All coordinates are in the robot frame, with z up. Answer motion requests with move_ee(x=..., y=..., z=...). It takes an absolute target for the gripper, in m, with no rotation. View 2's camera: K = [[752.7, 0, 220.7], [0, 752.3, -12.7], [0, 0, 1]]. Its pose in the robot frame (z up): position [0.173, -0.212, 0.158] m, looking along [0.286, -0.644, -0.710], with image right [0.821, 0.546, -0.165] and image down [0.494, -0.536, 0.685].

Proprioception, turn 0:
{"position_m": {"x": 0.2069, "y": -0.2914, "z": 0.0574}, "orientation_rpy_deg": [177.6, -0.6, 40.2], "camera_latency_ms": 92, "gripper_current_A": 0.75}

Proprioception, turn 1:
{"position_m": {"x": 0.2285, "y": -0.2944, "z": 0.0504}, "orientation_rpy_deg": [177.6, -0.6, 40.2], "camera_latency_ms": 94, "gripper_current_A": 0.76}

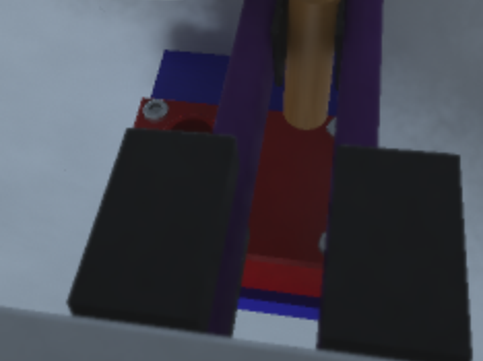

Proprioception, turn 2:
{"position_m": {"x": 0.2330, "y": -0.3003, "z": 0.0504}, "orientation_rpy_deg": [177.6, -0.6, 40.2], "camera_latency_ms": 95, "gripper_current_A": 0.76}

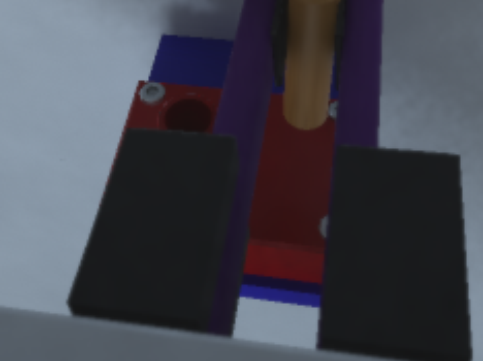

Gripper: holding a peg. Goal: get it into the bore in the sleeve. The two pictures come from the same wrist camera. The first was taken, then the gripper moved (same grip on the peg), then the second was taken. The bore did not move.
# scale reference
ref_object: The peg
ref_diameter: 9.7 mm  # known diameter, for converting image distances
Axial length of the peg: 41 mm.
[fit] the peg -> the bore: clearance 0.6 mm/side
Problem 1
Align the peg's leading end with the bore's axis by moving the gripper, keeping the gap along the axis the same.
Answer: move_ee(x=0.2123, y=-0.3158, z=0.0541)

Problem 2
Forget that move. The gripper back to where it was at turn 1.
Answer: move_ee(x=0.2285, y=-0.2944, z=0.0504)

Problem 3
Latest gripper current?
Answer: 0.76 A
